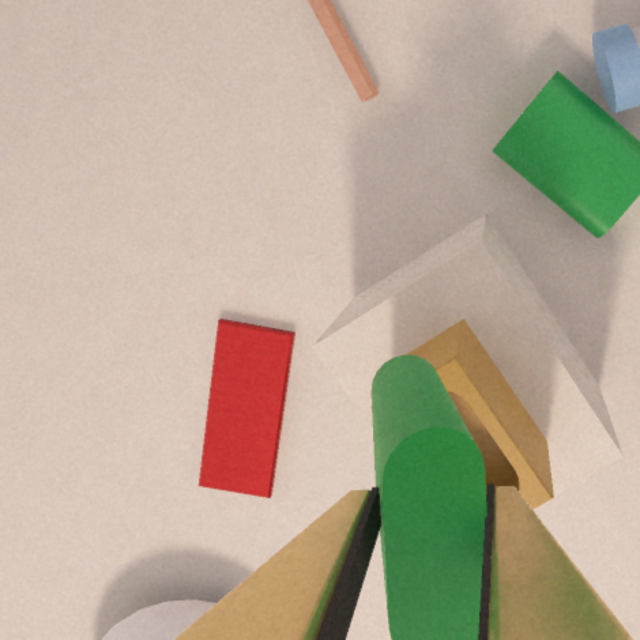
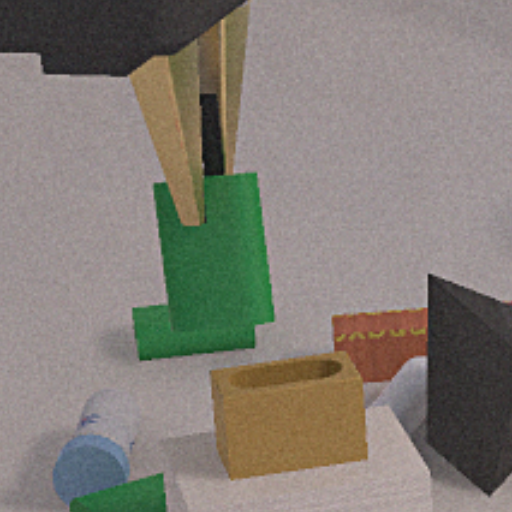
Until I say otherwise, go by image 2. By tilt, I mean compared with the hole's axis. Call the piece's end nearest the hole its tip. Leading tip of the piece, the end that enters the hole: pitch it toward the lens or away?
Away
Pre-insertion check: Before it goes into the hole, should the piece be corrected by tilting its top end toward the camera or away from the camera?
Its top end should be tilted 16° toward the camera.
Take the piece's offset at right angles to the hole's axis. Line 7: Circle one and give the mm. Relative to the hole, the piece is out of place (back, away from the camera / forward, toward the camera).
Forward, toward the camera, 2.4 mm
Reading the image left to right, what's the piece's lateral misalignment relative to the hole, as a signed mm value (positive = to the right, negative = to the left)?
-13.5 mm
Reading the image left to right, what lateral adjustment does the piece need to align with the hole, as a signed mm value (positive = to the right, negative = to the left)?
+13.5 mm
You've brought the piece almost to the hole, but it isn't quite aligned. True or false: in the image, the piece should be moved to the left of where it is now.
False
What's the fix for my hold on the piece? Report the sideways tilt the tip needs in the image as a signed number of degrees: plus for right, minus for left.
-2°
